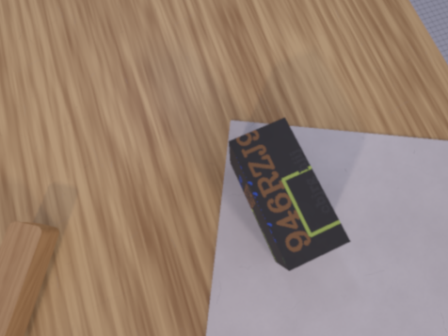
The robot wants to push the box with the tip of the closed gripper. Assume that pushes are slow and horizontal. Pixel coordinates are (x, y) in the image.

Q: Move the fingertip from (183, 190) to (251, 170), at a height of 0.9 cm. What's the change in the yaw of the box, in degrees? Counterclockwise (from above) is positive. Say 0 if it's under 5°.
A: -20
